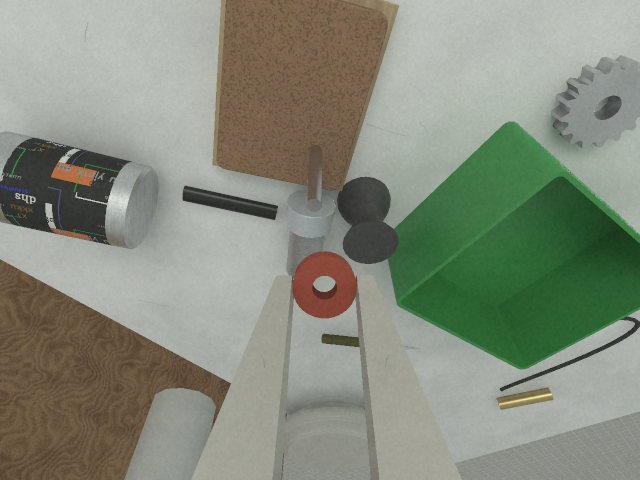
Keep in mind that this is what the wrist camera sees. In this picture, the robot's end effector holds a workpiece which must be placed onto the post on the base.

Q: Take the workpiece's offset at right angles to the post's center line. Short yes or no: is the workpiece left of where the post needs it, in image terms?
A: No
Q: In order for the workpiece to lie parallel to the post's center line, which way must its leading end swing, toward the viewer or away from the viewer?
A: toward
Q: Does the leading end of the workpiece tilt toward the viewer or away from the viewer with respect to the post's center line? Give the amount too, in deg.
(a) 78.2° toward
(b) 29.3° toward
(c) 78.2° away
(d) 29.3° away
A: d
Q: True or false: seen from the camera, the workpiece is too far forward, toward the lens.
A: False
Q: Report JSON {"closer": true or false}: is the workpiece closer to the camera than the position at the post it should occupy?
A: {"closer": false}
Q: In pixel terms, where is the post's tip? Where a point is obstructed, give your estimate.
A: x=314, y=205
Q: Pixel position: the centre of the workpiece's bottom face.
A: x=324, y=280
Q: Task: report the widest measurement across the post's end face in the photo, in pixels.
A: 16 px
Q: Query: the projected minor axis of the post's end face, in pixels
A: 13 px
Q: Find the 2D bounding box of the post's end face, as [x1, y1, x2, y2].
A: [306, 198, 321, 211]
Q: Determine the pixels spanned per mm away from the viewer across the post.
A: 1.9
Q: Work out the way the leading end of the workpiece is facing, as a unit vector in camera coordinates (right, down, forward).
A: [-0.01, -0.17, 0.99]
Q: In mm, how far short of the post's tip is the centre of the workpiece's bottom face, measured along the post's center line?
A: 33.5 mm
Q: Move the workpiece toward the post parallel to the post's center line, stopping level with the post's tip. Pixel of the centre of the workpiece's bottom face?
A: x=323, y=228
